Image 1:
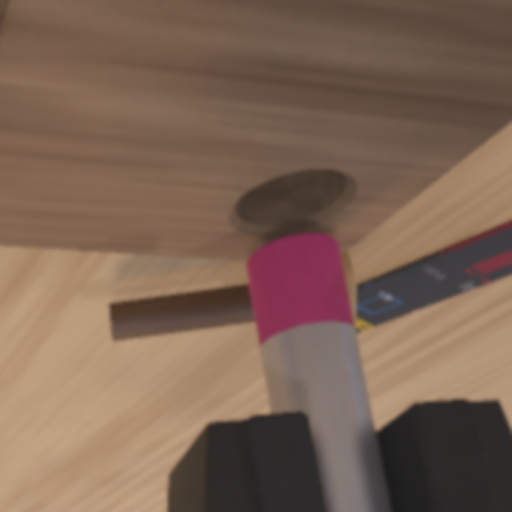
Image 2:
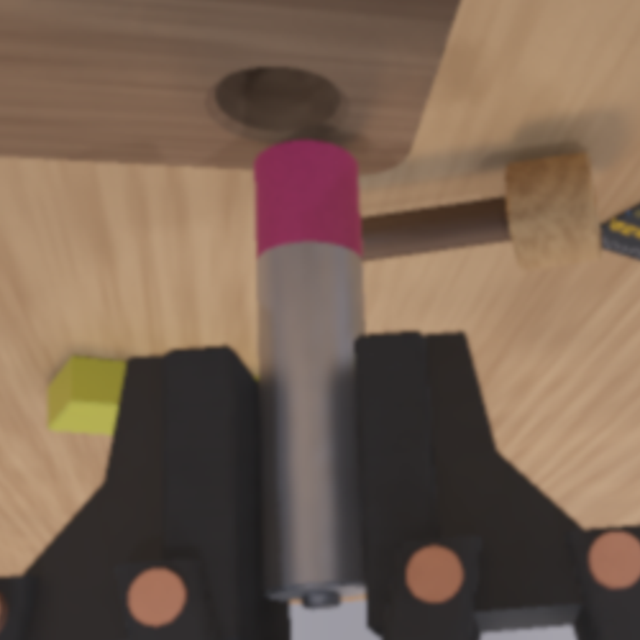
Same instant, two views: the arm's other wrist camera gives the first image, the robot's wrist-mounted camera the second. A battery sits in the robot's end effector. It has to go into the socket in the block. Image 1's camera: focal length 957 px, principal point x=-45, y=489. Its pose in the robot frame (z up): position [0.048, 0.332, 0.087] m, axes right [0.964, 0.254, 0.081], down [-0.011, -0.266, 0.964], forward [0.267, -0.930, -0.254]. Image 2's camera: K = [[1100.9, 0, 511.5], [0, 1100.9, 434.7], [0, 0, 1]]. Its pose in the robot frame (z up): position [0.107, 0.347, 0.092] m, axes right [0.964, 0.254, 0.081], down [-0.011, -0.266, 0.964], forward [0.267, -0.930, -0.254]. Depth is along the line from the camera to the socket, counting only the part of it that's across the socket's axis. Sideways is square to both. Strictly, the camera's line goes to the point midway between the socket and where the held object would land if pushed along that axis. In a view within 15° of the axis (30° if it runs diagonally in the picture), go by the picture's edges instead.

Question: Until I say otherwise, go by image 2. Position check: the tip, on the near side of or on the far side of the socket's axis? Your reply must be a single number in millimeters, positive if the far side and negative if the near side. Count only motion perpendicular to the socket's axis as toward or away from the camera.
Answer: 5.7
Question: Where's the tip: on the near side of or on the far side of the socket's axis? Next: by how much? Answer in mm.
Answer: 5.7 mm to the far side
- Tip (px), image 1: x=291, y=253
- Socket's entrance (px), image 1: x=291, y=204
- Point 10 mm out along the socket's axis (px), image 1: x=307, y=285
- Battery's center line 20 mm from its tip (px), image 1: x=320, y=414
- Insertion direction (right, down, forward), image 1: [-0.08, -0.96, 0.25]
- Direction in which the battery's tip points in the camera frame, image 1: [-0.08, -0.97, 0.25]
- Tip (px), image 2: x=306, y=163
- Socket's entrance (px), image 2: x=278, y=107
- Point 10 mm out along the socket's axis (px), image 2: x=281, y=200
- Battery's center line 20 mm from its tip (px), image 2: x=312, y=348
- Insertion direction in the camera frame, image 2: [-0.08, -0.96, 0.25]
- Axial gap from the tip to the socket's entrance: 2.9 mm
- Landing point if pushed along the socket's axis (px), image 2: x=305, y=138
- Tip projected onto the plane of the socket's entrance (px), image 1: x=286, y=231
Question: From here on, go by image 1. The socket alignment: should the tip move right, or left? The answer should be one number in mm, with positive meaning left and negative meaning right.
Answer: -1.0
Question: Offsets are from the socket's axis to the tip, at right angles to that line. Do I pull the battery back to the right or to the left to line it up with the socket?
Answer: right
